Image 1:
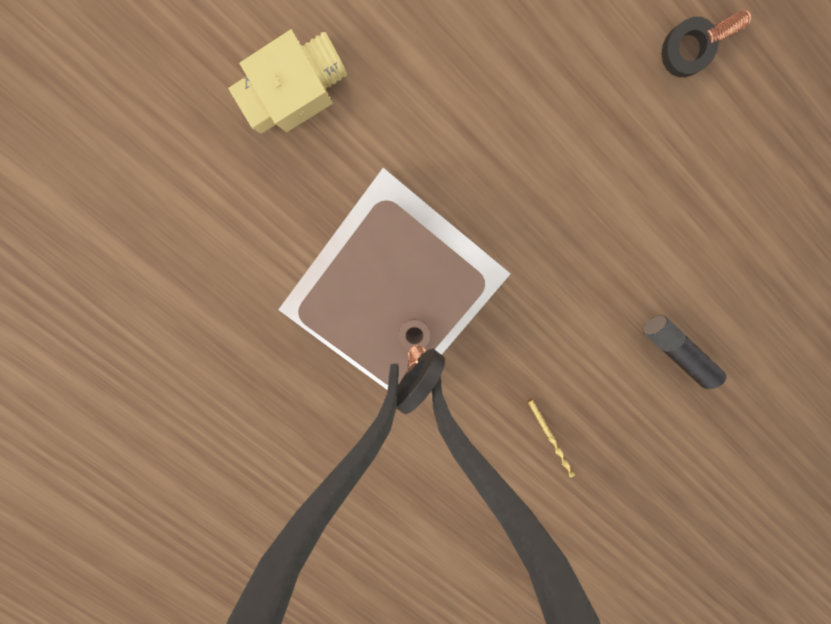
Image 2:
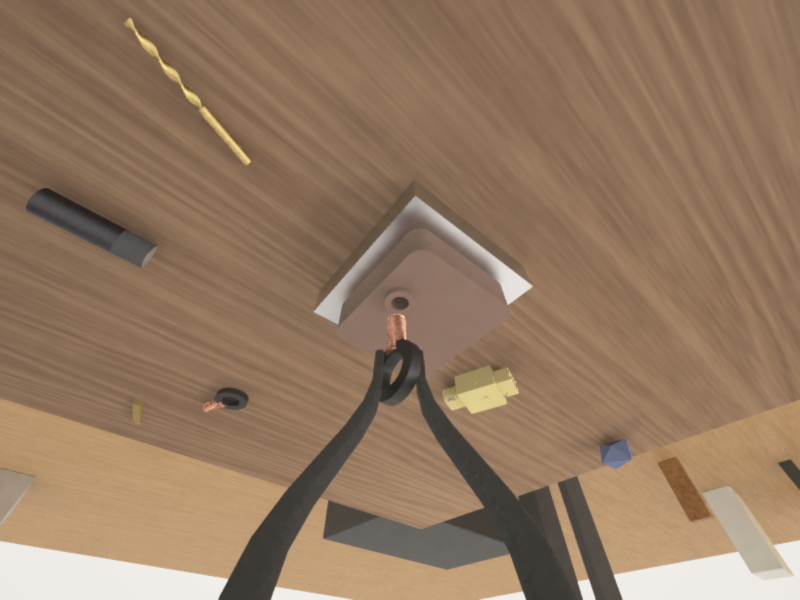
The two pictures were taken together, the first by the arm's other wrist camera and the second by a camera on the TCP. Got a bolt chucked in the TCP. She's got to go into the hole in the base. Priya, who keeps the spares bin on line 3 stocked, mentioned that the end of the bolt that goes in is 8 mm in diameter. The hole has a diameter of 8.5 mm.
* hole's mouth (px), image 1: (414, 335)
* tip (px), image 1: (417, 353)
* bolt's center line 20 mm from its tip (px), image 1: (417, 372)
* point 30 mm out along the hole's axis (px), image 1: (414, 358)
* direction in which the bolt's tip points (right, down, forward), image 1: [0.00, -0.20, 0.98]
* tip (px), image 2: (396, 319)
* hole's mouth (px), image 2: (399, 303)
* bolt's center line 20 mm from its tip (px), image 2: (396, 356)
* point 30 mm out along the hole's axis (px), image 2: (399, 353)
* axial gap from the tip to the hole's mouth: 14.5 mm
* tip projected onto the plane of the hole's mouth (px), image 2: (396, 297)
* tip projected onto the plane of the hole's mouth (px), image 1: (417, 343)
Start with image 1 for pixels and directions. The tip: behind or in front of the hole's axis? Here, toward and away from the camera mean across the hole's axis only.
behind
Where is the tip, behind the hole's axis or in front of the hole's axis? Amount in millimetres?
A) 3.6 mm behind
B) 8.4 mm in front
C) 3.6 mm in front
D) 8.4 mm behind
A
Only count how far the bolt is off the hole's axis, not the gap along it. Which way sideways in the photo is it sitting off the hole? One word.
right
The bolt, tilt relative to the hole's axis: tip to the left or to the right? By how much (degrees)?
0°
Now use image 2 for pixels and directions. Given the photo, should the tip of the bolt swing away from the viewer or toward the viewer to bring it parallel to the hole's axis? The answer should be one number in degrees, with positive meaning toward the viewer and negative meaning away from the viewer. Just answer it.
0
